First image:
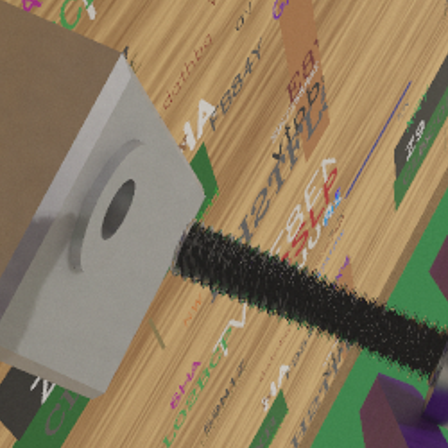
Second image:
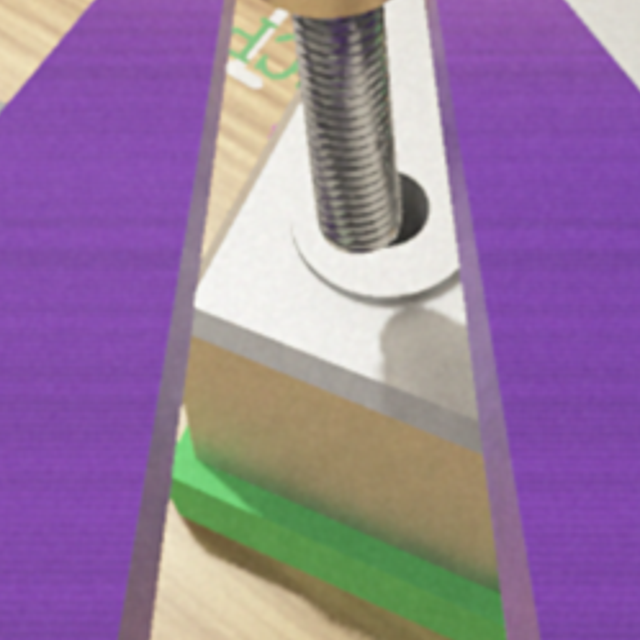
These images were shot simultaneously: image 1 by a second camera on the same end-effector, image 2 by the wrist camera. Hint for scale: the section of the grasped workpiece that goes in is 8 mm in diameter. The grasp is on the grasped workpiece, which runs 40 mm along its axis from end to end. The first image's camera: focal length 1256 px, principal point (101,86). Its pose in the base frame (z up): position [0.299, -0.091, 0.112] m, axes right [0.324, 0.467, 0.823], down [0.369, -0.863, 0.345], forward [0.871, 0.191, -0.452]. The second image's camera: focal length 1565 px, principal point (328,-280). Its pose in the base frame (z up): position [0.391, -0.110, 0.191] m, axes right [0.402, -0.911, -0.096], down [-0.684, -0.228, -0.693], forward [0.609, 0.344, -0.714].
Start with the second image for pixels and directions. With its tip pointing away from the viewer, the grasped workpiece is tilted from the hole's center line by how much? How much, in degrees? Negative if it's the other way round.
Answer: -5.1

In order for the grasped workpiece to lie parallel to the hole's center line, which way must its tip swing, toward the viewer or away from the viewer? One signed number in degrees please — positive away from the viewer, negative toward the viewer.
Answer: 5.1

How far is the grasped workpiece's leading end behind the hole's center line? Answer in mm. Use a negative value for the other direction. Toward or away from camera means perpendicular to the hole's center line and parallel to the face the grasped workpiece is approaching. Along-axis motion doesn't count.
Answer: -9.5

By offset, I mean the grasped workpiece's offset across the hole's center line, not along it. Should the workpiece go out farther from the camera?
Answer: Yes

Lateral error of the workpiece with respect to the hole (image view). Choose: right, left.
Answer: Left

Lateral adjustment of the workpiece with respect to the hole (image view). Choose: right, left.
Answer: Right

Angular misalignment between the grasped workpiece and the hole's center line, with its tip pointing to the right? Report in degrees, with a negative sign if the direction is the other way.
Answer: 1.4
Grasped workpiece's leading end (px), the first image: (181,245)
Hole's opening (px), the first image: (118,209)
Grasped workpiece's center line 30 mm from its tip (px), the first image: (409,342)
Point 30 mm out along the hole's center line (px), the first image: (317,307)
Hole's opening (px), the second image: (385,207)
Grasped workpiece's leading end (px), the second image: (359,221)
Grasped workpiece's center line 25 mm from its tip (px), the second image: (339,30)
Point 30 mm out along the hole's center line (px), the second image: (377,18)
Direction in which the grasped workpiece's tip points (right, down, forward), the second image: [0.08, 0.82, 0.57]
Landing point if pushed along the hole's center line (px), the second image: (363,294)
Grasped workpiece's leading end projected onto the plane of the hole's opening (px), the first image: (96,204)
